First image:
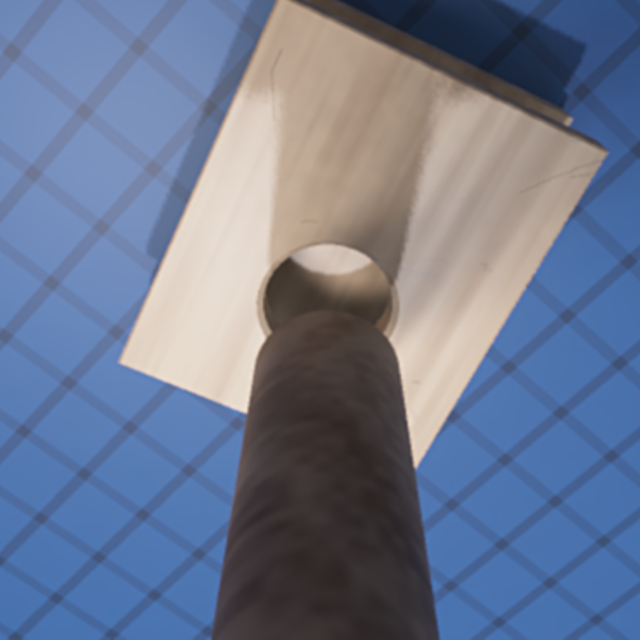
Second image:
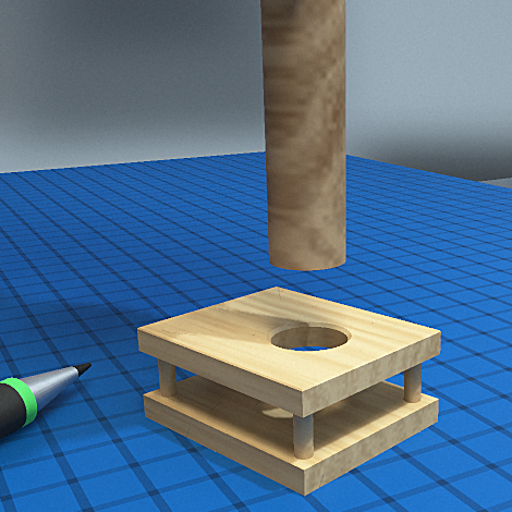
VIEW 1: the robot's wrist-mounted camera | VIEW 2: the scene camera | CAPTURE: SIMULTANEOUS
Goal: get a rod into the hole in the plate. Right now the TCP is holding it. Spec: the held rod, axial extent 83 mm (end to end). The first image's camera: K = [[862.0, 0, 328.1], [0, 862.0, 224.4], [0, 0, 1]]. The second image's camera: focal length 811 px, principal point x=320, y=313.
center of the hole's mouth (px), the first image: x=327, y=307
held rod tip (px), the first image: x=327, y=376
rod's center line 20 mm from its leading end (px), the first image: x=326, y=462
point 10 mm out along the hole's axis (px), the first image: x=327, y=336
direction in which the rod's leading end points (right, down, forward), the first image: [0.00, -0.36, 0.93]
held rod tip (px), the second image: x=307, y=260
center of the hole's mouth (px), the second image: x=309, y=335
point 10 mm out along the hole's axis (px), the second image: x=308, y=302
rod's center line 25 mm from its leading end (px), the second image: x=305, y=168
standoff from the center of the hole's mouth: 22 mm
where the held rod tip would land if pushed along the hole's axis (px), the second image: x=309, y=336
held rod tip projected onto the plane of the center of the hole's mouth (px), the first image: x=327, y=307
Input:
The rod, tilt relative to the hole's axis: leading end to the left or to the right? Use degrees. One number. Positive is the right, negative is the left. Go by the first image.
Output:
0.0
